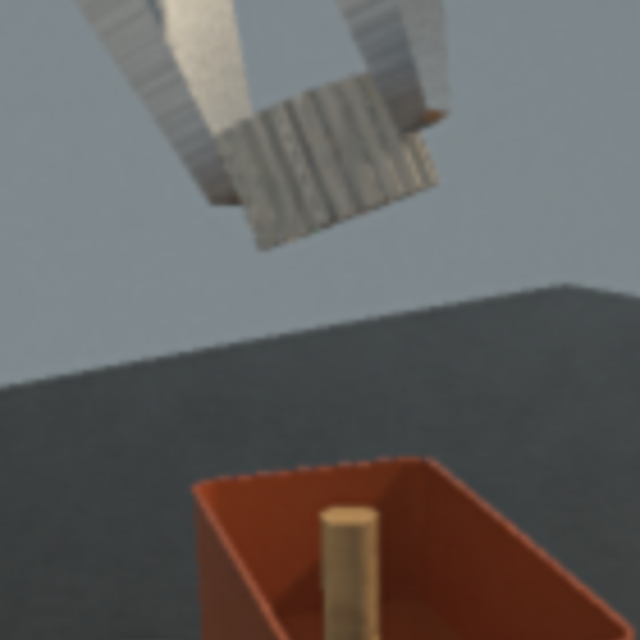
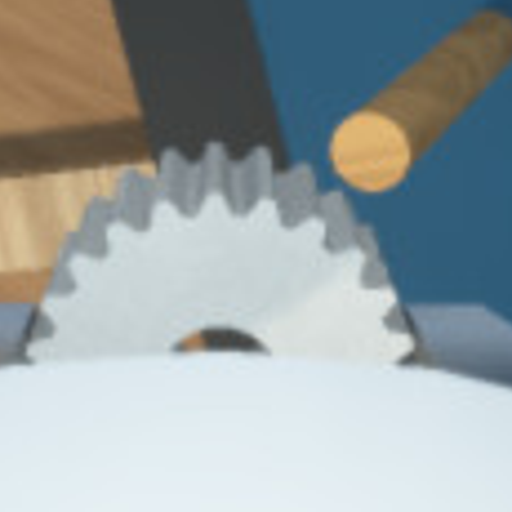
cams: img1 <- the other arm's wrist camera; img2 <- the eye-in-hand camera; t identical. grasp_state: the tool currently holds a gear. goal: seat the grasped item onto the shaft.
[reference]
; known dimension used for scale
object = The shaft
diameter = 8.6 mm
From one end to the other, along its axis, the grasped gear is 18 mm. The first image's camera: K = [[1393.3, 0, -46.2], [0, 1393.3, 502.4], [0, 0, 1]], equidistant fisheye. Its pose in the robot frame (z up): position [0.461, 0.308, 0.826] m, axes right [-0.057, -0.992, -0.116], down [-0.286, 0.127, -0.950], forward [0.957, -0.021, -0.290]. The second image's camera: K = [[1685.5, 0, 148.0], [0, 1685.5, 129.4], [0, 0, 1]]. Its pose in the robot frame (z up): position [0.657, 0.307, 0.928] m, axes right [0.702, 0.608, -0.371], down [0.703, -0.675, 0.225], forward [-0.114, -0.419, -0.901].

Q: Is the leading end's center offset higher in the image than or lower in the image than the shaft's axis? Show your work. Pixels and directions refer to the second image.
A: Leading end at (219, 309), shaft at (370, 152)
Gap along the axis ≈ 45.1 mm
Pushed straight on, it lands at (358, 175)
Its miss has a component of 24.3 px down in the image
Scale that way ≈ 8.96 px/mm
Offset = 24.3 / 8.96 = 2.7 mm
Final answer: Lower
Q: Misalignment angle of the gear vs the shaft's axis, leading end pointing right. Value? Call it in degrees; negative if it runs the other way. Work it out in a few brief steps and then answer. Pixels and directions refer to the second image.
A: Leading end at (219, 309)
10 mm back along its center line: (219, 348)
If it were straight, that would be at (177, 350)
The difference has a component of 40.0 px right
At about 12.1 px/mm, that's 40.0 / 12.1 = 3.3 mm
Its rear end leans asin(3.3 / 10) = 19° that way, so its leading end points left
Final answer: -19
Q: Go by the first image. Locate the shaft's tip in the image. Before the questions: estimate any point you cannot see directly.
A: (348, 515)
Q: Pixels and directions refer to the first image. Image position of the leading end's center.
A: (350, 217)
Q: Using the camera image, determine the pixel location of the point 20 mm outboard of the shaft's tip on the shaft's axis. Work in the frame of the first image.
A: (343, 387)
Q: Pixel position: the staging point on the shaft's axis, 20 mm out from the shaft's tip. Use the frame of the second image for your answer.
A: (317, 201)
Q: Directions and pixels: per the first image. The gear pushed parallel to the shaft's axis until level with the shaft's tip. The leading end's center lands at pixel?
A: (364, 511)
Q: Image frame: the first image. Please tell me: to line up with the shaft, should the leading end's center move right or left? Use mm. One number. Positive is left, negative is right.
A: 2.4
